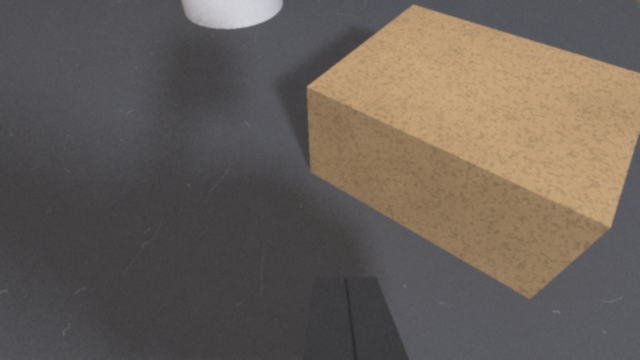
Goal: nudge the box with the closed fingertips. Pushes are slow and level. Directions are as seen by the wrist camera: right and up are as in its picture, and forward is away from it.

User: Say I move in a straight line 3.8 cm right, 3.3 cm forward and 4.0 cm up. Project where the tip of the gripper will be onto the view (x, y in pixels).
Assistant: (431, 174)

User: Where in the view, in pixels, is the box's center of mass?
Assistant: (463, 130)

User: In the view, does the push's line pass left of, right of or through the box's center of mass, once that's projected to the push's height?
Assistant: Through it

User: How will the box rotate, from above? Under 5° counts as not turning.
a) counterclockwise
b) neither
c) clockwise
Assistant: b
